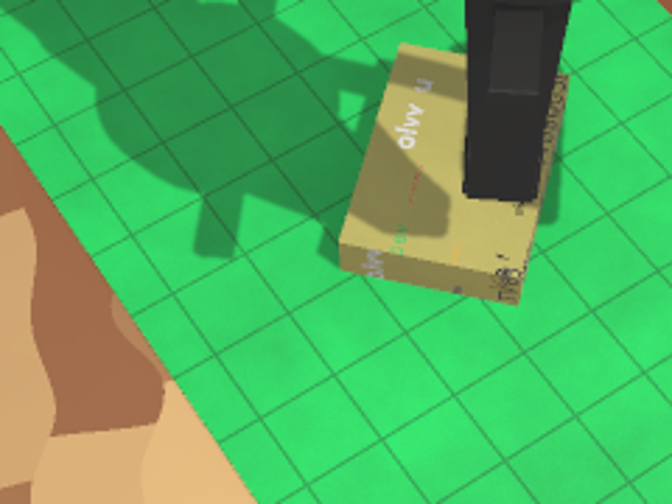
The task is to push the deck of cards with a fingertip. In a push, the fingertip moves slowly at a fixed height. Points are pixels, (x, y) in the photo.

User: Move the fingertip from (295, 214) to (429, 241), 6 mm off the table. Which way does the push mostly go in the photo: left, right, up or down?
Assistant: right

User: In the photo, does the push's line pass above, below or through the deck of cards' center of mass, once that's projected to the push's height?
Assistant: Below it

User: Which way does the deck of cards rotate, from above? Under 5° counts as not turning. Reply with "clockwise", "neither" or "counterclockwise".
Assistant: counterclockwise
